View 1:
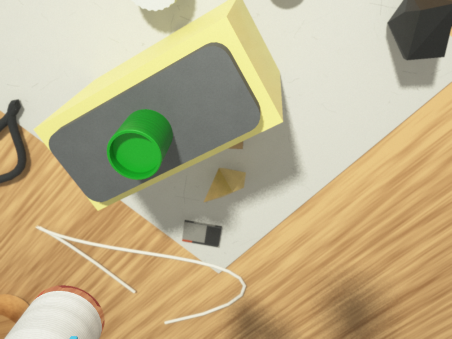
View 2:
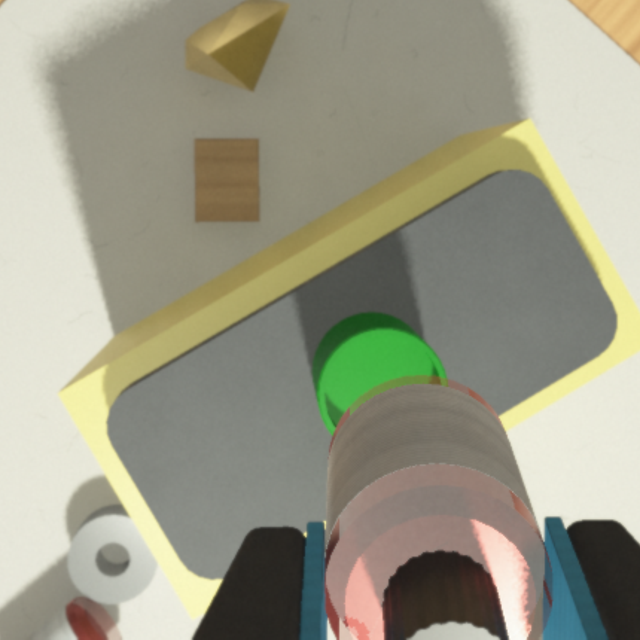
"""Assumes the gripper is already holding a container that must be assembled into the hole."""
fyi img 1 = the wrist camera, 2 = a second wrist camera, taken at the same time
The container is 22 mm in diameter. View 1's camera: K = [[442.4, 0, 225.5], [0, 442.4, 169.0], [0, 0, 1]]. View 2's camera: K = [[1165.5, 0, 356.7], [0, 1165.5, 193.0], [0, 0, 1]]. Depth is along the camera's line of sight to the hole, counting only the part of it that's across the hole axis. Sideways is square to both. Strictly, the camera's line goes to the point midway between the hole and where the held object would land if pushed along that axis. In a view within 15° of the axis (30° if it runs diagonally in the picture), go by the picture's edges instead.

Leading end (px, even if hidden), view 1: (70, 313)
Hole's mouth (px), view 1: (133, 155)
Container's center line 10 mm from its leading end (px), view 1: (57, 335)
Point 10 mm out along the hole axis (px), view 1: (127, 165)
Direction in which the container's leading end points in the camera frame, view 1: [0.02, -0.29, 0.96]
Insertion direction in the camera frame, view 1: [0.09, -0.46, 0.88]
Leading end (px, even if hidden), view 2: (418, 454)
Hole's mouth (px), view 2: (383, 393)
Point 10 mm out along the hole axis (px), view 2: (388, 403)
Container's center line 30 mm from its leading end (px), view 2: (437, 584)
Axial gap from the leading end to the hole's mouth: 90 mm
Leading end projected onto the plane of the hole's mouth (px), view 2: (359, 349)
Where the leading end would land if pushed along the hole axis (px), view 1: (145, 172)
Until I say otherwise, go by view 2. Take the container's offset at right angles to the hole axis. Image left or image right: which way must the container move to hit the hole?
Image right
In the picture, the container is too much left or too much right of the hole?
Too much left
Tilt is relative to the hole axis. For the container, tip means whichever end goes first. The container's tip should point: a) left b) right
a
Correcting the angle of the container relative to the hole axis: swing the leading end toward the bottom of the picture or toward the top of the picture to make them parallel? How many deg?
Down, 10.8°
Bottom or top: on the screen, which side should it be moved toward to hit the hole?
bottom
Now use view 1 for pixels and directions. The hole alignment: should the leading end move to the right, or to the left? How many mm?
Left, 9 mm
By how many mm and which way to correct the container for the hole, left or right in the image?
9 mm left
